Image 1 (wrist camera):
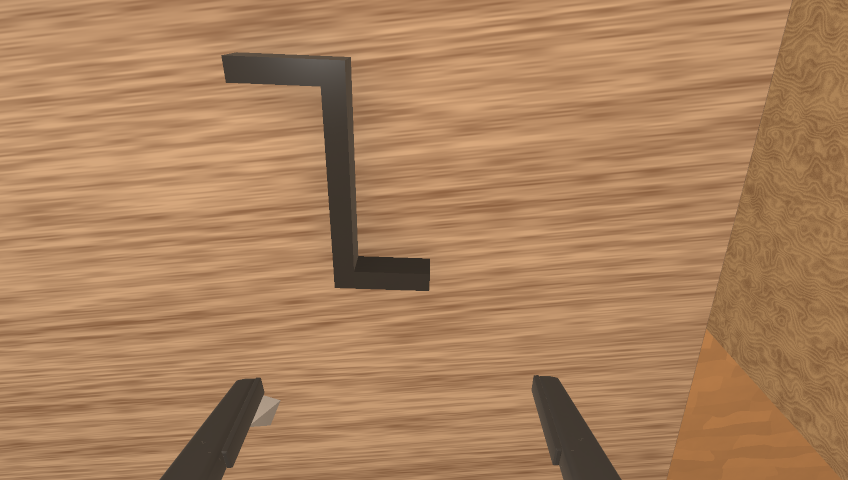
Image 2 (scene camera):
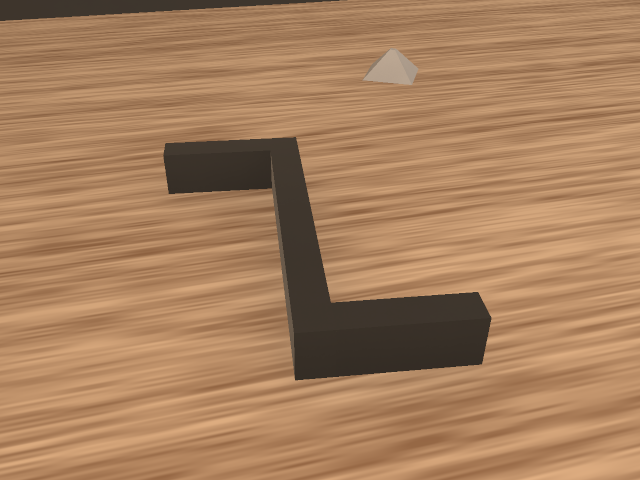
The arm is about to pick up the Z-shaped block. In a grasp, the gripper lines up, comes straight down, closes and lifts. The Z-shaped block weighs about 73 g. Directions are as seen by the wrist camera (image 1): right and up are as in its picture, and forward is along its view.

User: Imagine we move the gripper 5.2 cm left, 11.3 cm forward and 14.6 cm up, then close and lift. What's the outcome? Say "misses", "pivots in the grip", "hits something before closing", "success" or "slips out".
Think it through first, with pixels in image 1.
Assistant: Open fingertips: (246, 69) and (393, 67)
Their height above the table: 0.9 cm
Way in: a finger hits the Z-shaped block at (236, 65).
Answer: hits something before closing

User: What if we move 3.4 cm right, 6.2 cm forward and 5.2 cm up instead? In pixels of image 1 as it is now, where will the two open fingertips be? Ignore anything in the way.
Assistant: (386, 226) and (572, 224)

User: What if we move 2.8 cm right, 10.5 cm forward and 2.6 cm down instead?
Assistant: (382, 368) and (535, 367)

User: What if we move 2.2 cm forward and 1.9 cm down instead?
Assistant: (285, 414) and (516, 412)

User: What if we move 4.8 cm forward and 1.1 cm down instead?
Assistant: (304, 371) and (504, 370)

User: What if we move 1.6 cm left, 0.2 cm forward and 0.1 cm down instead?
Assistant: (215, 384) and (480, 382)

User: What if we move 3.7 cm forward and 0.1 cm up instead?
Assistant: (297, 351) and (509, 350)

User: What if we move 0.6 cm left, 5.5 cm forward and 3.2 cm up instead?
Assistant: (294, 271) and (486, 269)
